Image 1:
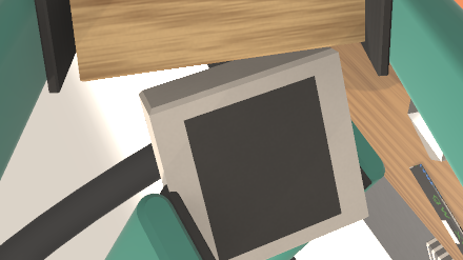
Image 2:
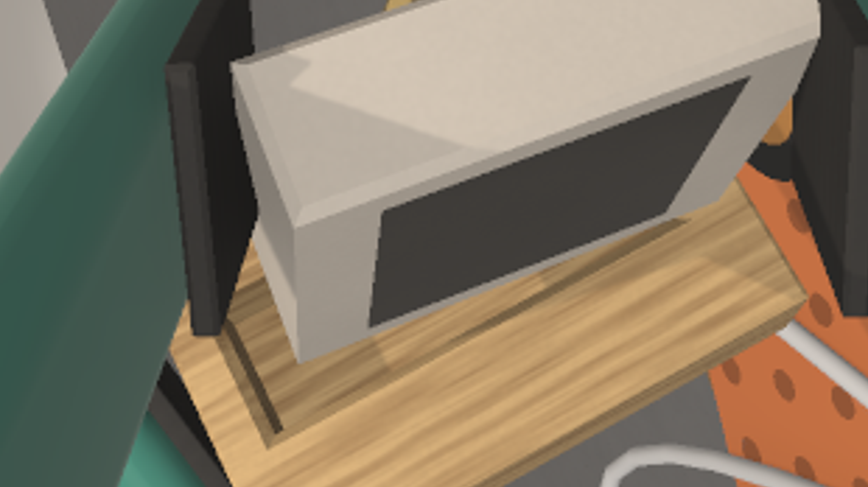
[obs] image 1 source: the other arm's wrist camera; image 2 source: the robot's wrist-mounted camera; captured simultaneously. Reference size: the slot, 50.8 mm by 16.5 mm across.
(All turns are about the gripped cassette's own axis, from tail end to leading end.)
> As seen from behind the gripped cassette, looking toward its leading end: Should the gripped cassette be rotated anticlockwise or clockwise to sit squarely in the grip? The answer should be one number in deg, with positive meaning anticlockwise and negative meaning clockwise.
-22
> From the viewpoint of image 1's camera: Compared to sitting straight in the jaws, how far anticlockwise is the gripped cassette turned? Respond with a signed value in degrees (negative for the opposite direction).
-22
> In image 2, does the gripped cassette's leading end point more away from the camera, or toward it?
Away
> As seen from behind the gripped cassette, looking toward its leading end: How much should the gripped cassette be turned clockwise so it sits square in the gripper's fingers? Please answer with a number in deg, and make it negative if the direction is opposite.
22
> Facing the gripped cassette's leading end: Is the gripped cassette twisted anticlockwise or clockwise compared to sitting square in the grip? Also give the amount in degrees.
22° clockwise
